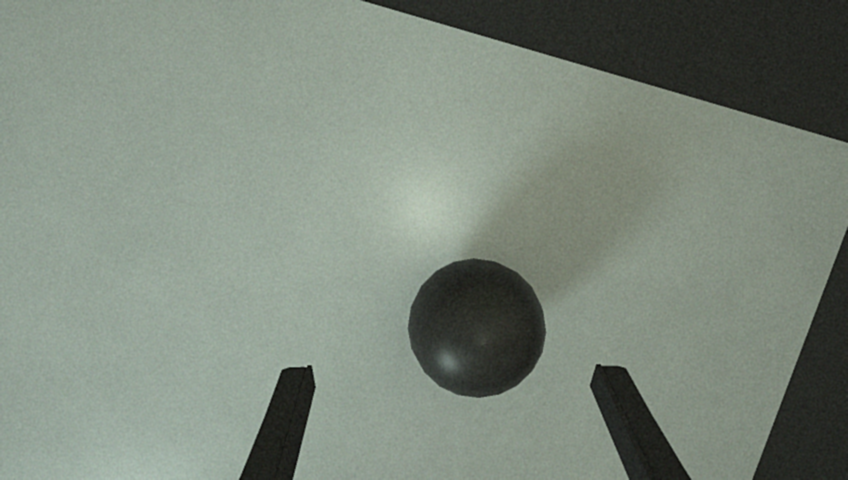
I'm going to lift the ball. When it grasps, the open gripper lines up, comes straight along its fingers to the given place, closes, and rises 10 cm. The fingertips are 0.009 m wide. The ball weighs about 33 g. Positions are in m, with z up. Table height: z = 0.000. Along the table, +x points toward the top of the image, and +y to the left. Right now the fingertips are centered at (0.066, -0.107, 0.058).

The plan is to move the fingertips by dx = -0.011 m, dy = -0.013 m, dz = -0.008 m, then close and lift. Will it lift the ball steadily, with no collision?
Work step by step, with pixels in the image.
Open fingertips: (366, 399) and (623, 398)
Their height above the table: 0.050 m
Way in: clear.
Between the pads: nothing. They close 0.006 m short of it.
Answer: No.
